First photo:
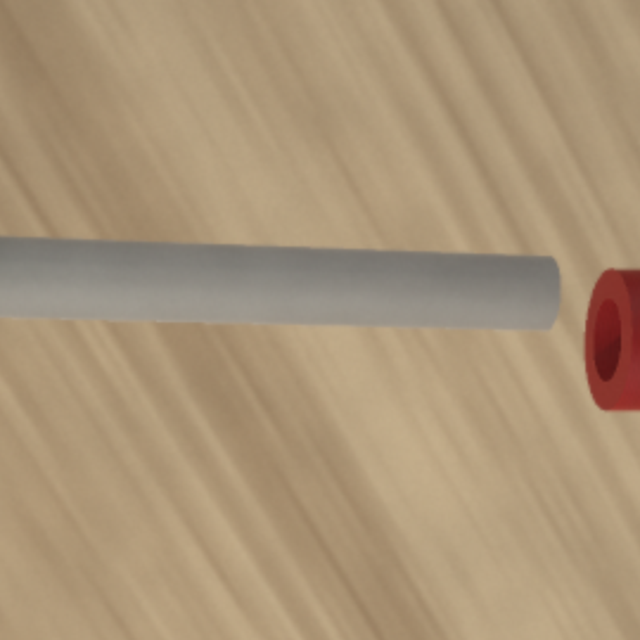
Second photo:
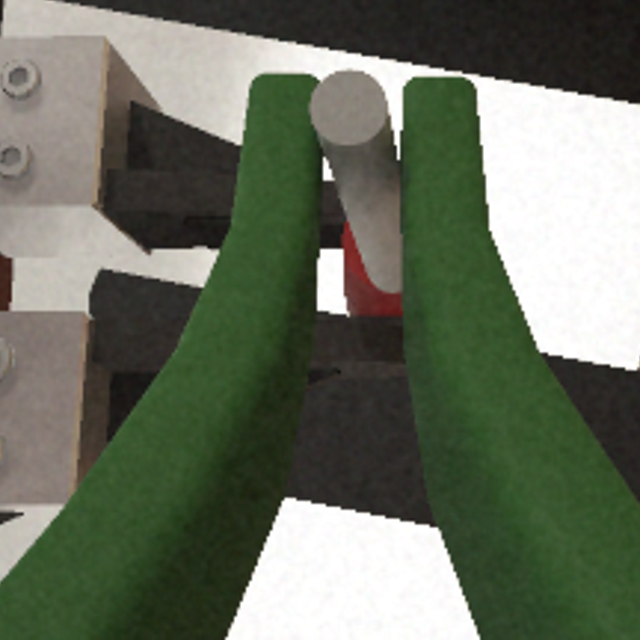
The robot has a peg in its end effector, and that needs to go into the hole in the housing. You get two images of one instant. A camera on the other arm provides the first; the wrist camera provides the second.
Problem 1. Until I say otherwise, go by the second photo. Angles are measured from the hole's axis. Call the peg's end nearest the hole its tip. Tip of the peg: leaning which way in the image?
Right

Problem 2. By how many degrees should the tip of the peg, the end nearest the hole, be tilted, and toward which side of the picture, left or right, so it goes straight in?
4° to the left

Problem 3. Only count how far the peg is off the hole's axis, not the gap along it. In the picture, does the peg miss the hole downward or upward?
It misses downward in the picture.

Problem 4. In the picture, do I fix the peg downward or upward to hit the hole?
Fix it upward in the picture.
